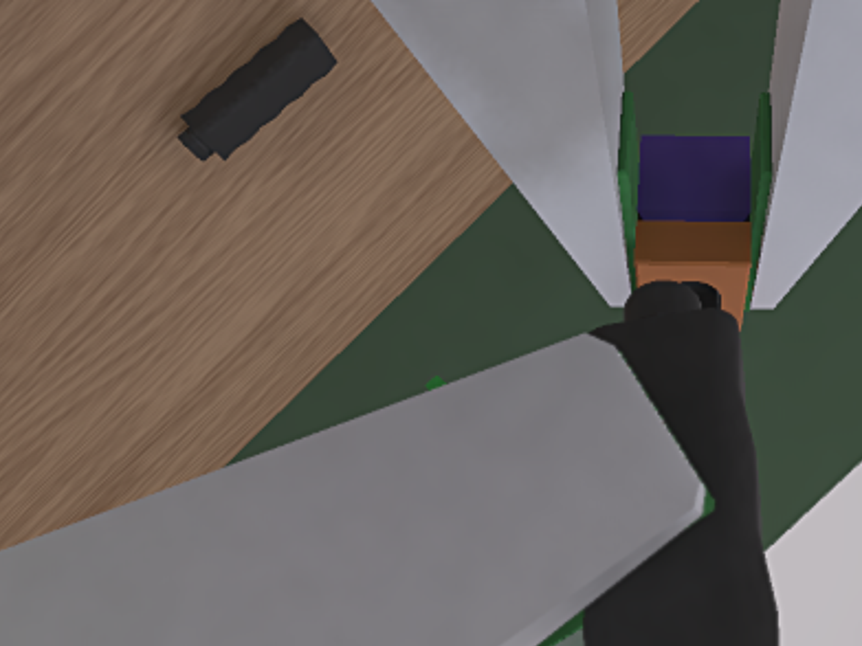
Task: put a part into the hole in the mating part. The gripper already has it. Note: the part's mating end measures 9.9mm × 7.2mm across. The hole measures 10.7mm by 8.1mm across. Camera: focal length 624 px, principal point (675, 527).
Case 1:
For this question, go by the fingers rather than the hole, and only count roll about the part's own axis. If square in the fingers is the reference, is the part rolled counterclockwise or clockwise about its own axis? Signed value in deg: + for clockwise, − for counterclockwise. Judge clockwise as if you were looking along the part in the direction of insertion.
+1.8

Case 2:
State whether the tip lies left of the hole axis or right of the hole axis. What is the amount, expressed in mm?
3.0 mm left

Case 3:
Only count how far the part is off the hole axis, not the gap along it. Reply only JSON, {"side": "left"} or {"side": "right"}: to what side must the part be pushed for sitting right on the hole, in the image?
{"side": "right"}

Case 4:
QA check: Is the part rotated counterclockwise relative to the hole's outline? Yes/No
Yes

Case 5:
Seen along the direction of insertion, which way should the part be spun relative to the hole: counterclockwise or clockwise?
It should be spun clockwise.

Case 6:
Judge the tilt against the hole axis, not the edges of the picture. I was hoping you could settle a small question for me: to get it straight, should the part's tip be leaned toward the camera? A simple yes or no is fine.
Yes

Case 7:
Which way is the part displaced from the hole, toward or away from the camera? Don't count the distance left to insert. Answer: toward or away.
toward

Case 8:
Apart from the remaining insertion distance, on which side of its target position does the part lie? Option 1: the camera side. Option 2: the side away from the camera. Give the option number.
1

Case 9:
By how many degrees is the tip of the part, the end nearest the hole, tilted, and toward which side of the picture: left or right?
4.9° to the left

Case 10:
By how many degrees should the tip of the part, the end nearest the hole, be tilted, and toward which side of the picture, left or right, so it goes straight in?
4.9° to the right

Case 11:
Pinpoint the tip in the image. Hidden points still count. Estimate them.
(665, 318)

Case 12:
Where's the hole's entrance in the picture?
(691, 305)

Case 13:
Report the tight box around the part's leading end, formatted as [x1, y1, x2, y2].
[625, 280, 702, 352]

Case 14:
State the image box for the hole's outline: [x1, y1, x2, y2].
[664, 283, 718, 325]

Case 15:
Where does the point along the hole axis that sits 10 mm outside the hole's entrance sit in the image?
(690, 364)

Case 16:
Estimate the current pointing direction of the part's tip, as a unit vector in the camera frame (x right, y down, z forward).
[-0.06, -0.90, 0.42]

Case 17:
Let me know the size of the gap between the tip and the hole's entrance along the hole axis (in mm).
23.4

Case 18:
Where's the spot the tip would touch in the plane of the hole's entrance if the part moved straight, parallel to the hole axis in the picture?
(671, 122)

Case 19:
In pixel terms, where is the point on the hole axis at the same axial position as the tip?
(688, 448)
